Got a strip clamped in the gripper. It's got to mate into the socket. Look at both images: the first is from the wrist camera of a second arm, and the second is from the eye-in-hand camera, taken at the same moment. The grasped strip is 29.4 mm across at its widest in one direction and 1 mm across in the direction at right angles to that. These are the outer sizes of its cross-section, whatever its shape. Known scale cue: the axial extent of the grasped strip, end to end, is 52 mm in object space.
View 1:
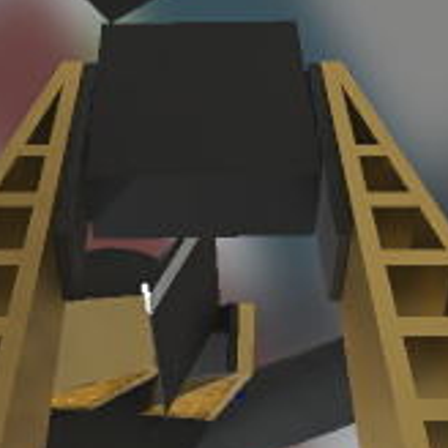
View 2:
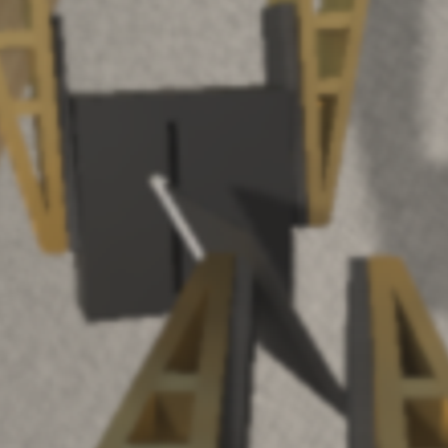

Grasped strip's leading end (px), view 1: [179, 230]
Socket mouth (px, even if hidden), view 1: [189, 151]
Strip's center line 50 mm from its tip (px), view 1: [193, 358]
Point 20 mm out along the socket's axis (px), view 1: [190, 219]
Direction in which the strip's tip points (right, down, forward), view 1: [-0.05, -0.78, -0.62]
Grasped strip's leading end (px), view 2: [195, 254]
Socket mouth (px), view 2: [176, 208]
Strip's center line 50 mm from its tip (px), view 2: [302, 331]
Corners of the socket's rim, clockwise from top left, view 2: [167, 122], [178, 122], [184, 293], [174, 293]
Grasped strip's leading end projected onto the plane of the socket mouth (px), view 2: [164, 224]
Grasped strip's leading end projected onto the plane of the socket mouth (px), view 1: [177, 141]
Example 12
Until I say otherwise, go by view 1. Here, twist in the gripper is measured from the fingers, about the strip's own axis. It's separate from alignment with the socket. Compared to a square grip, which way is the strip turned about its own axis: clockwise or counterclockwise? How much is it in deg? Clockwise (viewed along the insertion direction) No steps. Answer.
Counterclockwise, 31 degrees
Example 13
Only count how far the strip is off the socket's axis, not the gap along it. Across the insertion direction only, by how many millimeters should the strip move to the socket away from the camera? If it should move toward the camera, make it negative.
-2.7 mm
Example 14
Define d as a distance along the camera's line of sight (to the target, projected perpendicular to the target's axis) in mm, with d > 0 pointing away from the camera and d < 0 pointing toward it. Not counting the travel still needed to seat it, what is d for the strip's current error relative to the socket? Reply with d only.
2.7
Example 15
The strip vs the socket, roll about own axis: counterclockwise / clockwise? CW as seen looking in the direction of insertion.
Counterclockwise
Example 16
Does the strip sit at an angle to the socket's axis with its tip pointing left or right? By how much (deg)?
Left, 3 degrees
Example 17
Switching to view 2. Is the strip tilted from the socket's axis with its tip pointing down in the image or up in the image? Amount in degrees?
0 degrees
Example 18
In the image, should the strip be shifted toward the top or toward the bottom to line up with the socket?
Toward the top
